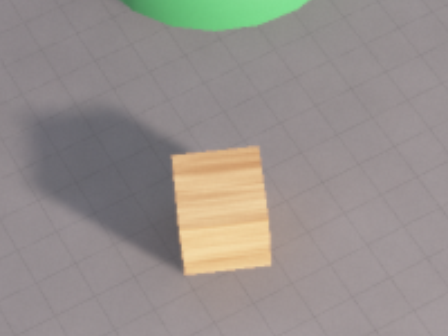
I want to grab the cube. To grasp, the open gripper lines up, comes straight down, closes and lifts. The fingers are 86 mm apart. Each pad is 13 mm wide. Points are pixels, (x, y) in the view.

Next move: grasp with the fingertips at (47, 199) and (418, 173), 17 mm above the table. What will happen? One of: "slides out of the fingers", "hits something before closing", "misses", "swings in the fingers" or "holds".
holds
